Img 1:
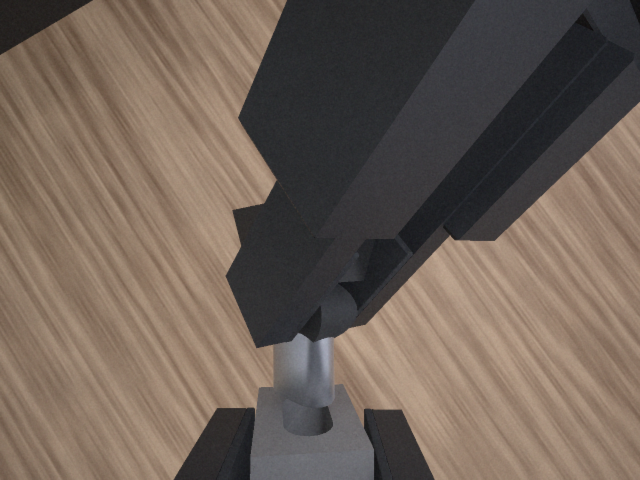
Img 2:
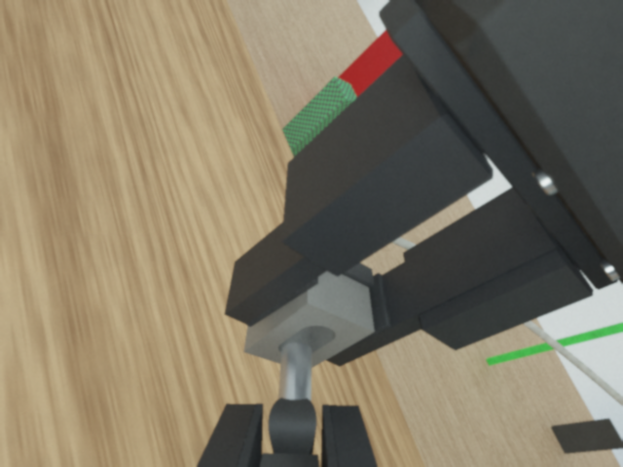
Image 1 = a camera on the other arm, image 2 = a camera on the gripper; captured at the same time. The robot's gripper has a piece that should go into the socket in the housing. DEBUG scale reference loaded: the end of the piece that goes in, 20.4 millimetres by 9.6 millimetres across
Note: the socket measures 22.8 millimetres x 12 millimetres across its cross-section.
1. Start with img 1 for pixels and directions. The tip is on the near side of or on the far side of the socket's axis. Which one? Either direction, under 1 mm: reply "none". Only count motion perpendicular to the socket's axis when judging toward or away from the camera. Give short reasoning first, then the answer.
Img 1: tip at (302, 395), socket at (306, 413)
Img 2: tip at (297, 355), socket at (306, 342)
Let g be the gap along the axis, d the offset away from img 1's camera, and s the offset to the right in img 1
s ≈ -1.0 mm
In img 1 it looks 4.3 mm out along the axis: 0.91 g + 0.42 d = 4.3
In img 2 it looks -2.9 mm across the axis (right is positive): -0.64 d - 0.76 s = -2.9
Solving: g = 2.1 mm, d = 5.7 mm
So: far side

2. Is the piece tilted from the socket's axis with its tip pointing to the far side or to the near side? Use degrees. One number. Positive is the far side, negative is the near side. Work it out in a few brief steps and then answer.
If it were straight, the piece would be seen about 68° from end-on
It's seen about 70° from end-on
Its tail end leans 70 - 68 = 2° to the far side, so its tip points to the near side
So: -2

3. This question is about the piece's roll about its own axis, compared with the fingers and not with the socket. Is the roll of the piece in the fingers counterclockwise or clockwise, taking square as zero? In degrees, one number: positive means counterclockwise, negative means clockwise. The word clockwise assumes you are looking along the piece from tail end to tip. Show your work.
Across its tip, its midline runs from (289, 399) to (315, 391)
Square in the fingers, that would run from (289, 399) to (315, 391)
So it's rolled about 0°
So: 0

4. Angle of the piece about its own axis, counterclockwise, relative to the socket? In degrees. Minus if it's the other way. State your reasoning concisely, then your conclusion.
Across its tip, its midline runs from (289, 399) to (315, 391)
Matched to the socket, that would run from (285, 396) to (319, 394)
So it's rolled about 35° counterclockwise
So: 35
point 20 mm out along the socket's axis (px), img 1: (306, 334)
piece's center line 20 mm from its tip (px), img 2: (293, 422)
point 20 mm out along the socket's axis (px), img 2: (305, 407)
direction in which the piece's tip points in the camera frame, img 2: [0.02, -0.73, 0.68]
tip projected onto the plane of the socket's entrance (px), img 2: (297, 349)
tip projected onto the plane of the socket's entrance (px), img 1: (302, 403)

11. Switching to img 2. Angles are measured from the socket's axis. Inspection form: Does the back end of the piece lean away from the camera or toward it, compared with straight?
The back end leans 2° away from the camera.

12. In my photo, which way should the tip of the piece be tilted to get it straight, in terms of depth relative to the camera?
Away from the camera
